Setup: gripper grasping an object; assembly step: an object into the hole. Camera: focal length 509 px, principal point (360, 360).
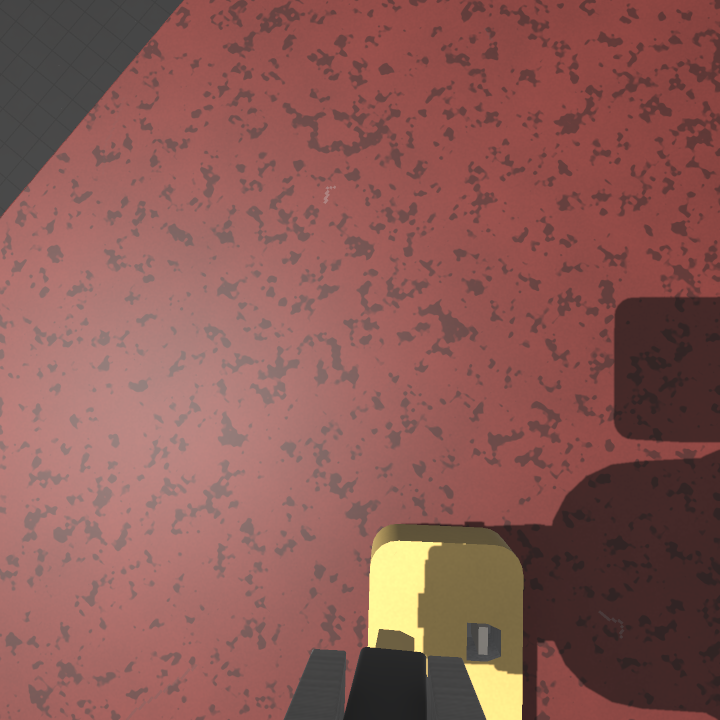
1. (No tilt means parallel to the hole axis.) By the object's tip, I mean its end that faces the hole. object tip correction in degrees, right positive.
-4
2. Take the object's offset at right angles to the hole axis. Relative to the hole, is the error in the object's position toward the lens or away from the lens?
Toward the lens
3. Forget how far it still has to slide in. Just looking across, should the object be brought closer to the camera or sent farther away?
farther away
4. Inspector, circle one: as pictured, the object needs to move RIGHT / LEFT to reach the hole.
Right
